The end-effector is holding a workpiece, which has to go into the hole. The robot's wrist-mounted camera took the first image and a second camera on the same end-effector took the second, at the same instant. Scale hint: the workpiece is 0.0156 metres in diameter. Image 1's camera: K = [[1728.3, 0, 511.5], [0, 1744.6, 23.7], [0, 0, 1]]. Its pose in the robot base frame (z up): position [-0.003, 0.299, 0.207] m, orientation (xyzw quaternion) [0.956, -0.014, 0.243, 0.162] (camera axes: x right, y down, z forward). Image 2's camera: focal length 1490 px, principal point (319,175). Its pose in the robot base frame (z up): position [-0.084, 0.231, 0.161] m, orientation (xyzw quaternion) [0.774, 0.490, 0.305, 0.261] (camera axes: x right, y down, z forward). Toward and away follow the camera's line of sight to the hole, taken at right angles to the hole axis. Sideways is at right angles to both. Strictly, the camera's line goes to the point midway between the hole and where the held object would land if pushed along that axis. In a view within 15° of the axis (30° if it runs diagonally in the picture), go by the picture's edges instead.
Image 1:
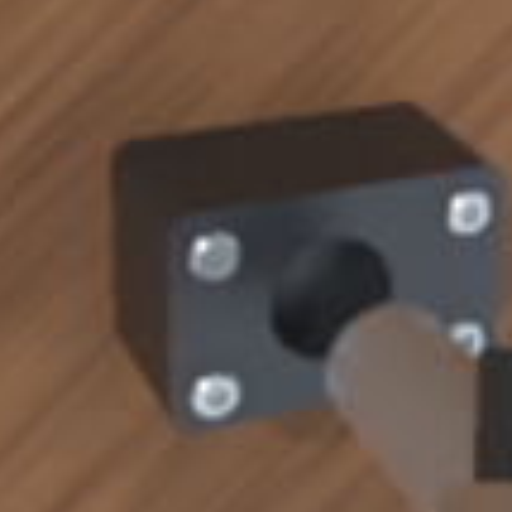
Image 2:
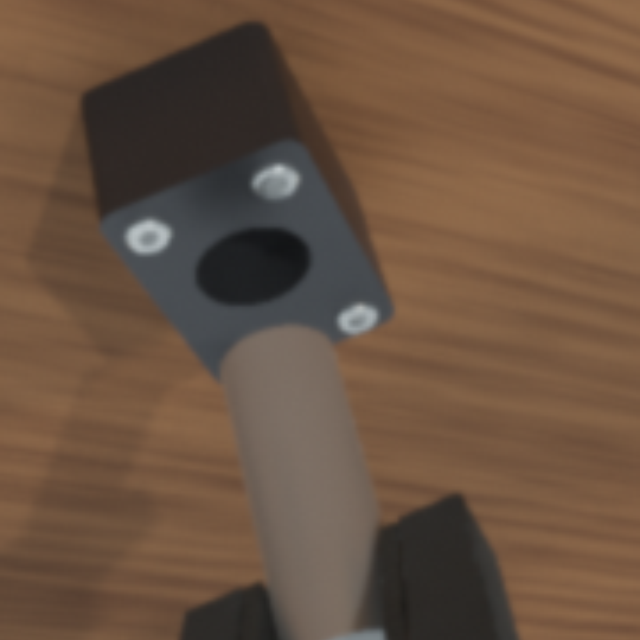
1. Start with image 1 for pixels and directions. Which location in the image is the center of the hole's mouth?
(331,299)
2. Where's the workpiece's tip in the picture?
(386,363)
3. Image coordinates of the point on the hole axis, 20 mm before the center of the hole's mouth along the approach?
(397,373)
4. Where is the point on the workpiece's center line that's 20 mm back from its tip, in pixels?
(461,448)
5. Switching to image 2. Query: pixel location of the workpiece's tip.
(277,363)
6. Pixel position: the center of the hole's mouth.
(253,267)
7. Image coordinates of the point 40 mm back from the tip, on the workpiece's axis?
(346,635)
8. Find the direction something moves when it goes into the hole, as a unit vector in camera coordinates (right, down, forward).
[-0.22, -0.70, 0.68]
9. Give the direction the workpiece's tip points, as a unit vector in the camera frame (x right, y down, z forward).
[-0.22, -0.70, 0.68]
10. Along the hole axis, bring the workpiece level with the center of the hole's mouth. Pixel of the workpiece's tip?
(253,266)
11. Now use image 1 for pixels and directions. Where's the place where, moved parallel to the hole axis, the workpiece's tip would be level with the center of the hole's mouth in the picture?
(330,299)
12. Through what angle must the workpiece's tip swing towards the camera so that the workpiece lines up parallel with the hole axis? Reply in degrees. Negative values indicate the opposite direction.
0.0
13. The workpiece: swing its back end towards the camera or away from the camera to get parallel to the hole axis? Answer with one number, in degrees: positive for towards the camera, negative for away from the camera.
0.0
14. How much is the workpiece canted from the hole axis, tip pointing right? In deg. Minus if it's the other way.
-0.2
